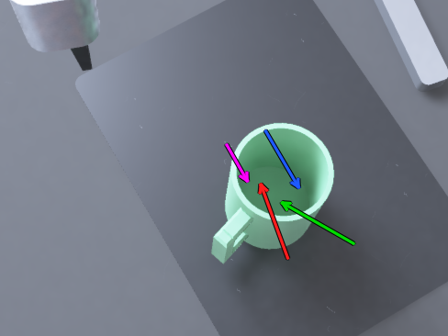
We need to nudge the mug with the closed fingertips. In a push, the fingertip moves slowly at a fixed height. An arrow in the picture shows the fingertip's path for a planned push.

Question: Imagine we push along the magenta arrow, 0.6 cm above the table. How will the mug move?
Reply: It slides along with almost no turn.
